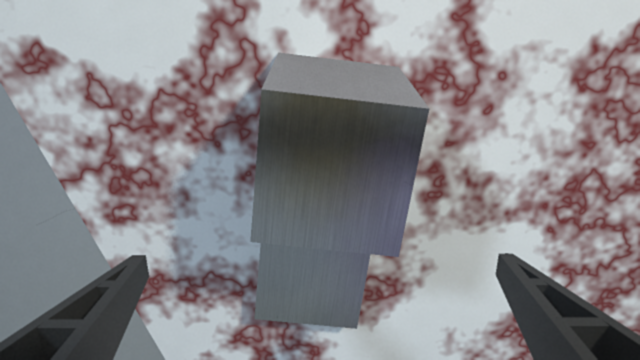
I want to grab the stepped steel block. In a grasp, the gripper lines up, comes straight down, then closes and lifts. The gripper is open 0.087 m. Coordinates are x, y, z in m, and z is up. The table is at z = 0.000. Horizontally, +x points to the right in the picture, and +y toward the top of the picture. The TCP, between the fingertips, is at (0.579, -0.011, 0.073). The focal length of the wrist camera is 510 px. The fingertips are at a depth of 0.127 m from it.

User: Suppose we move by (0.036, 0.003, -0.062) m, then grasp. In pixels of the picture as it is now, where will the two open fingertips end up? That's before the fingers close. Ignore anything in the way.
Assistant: (299, 162) and (542, 161)

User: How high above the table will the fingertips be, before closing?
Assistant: 0.011 m

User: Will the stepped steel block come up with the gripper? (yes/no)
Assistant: no

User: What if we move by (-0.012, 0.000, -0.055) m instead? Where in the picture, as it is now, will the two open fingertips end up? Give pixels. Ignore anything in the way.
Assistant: (163, 178) and (412, 177)

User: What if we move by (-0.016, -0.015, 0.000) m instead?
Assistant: (93, 314) and (426, 312)
